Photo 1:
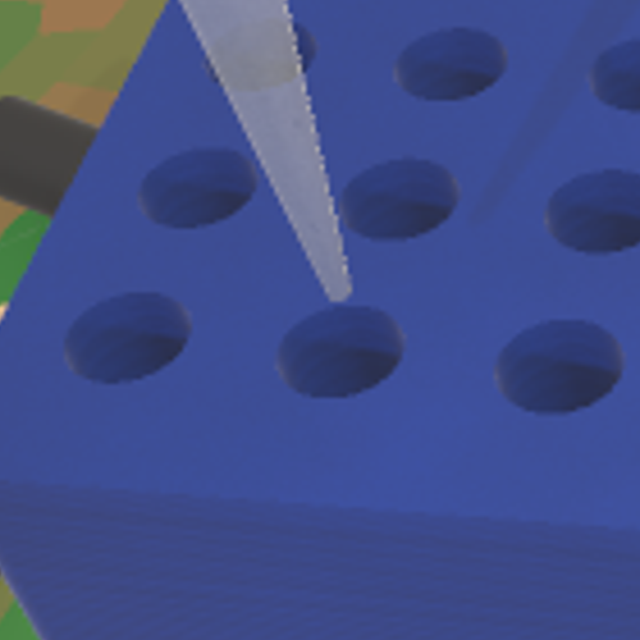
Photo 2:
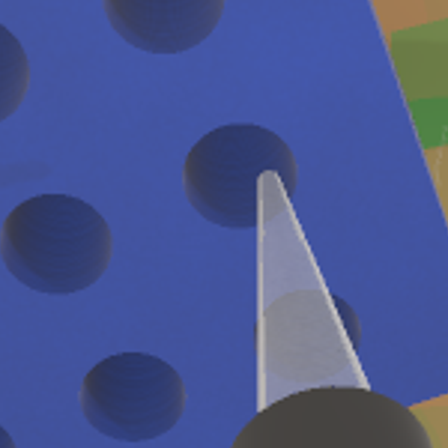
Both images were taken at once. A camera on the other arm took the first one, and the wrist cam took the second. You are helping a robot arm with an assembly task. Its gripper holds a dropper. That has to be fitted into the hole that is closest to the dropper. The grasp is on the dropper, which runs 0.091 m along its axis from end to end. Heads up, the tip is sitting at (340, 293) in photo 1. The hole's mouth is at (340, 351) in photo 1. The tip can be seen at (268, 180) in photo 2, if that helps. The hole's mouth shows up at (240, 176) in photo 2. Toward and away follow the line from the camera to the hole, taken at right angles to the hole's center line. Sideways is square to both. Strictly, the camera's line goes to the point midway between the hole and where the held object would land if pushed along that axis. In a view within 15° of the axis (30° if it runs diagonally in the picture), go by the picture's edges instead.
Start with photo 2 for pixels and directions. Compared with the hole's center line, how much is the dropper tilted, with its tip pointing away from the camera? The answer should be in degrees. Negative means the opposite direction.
0
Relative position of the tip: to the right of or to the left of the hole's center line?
Right
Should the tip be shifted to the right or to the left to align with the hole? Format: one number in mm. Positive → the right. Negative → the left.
-3.1
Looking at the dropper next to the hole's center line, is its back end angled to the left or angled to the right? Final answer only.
Right
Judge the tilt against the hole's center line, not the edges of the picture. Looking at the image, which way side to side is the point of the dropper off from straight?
Left
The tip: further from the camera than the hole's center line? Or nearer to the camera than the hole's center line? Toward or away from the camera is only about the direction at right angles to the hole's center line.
Nearer
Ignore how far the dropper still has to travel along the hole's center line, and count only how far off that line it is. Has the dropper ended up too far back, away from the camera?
No
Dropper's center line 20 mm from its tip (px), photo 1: (282, 132)
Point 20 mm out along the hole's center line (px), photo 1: (290, 201)
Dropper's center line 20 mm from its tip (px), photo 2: (287, 271)
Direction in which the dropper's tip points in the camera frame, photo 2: [-0.07, -0.55, 0.83]
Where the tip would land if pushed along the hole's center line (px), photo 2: (261, 131)
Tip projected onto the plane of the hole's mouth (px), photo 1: (370, 384)
